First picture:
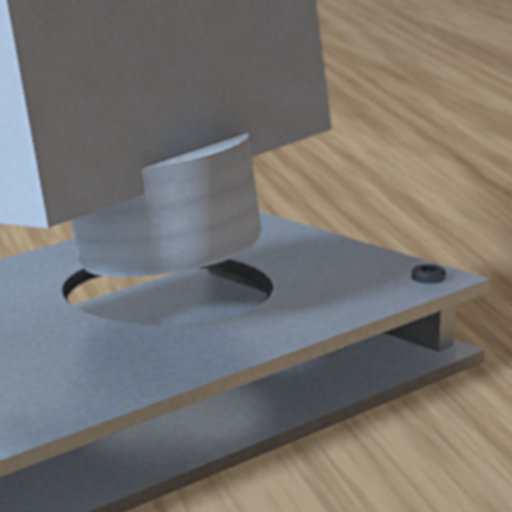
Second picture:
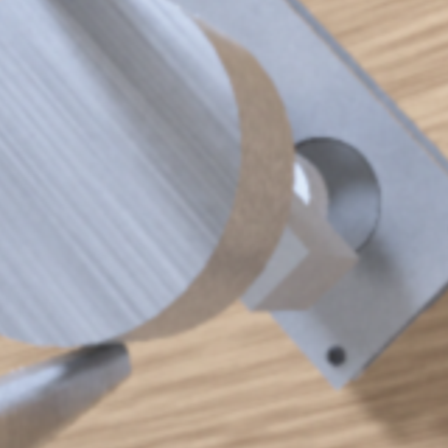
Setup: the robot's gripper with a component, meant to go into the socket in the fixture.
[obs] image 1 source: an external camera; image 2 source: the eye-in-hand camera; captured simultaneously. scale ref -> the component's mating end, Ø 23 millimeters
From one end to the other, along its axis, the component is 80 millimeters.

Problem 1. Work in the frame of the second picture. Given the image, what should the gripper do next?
Swing the component's rear end 8° toward the bottom of the picture and 5° further from the camera, pivoting on its tip. Shift the component 6.8 mm nearer to the camera. Then guide it straight in.
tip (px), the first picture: (170, 250)
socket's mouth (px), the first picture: (167, 286)
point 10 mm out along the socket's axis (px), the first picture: (166, 212)
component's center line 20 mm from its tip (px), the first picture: (145, 90)
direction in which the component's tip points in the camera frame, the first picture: [0.17, 0.94, 0.31]
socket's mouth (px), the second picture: (321, 200)
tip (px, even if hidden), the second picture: (278, 205)
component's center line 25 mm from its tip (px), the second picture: (229, 194)
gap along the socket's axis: 7.1 mm
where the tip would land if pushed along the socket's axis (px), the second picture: (293, 203)
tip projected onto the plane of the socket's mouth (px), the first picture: (171, 304)

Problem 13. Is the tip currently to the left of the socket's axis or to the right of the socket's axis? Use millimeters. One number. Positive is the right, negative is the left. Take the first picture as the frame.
+0.5

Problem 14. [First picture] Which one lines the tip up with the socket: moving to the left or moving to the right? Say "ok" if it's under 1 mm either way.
ok
